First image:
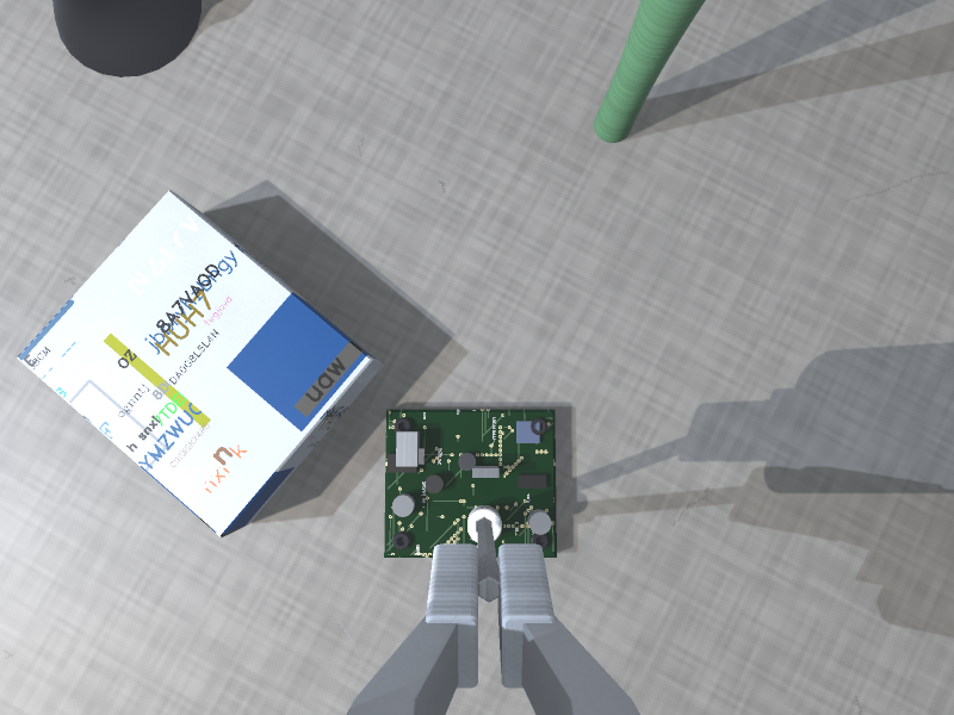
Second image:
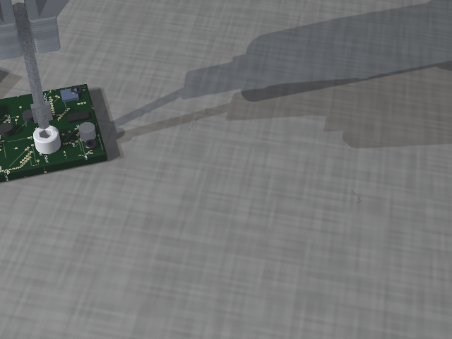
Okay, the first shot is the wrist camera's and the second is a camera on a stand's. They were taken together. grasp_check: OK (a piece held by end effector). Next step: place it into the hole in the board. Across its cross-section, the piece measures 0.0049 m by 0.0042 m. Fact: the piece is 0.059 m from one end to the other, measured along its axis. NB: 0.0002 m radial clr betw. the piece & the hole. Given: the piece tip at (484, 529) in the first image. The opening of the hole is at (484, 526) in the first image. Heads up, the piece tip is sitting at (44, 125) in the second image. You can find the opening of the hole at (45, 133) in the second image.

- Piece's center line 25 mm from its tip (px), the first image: (486, 549)
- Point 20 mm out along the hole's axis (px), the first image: (485, 541)
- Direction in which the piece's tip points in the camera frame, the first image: [0.00, 0.10, 1.00]
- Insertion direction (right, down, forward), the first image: [0.00, 0.10, 1.00]
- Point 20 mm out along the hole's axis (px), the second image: (38, 97)
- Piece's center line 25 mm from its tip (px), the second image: (34, 79)
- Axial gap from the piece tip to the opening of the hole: 4 mm
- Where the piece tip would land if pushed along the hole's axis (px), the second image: (45, 133)
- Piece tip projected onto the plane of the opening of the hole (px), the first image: (484, 526)

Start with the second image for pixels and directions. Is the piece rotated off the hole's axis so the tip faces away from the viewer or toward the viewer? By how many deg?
0°

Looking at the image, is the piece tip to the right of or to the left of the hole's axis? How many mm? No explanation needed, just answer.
0 mm
